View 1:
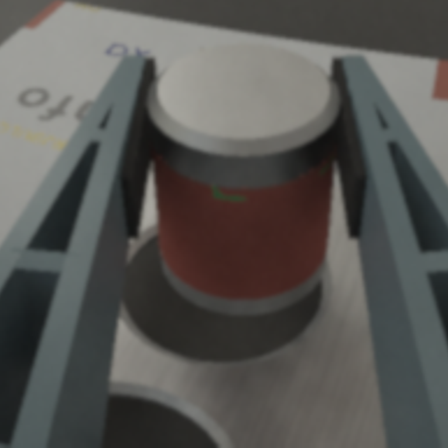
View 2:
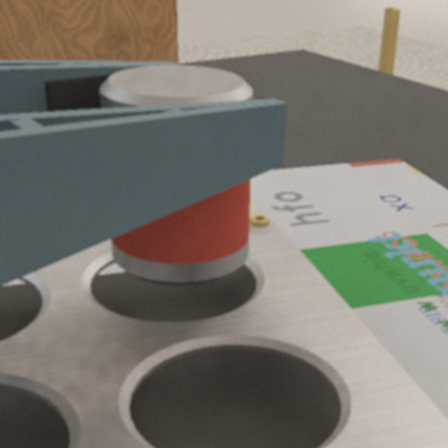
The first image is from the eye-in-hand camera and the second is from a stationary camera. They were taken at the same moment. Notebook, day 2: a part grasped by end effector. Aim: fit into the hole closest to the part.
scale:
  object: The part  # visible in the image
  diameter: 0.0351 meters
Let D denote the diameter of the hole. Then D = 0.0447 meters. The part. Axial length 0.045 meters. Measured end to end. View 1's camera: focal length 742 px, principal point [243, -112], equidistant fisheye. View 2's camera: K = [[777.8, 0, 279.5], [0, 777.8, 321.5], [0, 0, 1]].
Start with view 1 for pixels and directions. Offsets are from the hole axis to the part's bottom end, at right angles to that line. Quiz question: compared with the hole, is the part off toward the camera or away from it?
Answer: Toward it

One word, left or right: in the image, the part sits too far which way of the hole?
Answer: right

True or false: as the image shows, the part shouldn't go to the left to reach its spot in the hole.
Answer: False

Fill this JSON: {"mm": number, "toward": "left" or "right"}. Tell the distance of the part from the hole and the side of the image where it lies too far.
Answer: {"mm": 4.8, "toward": "right"}
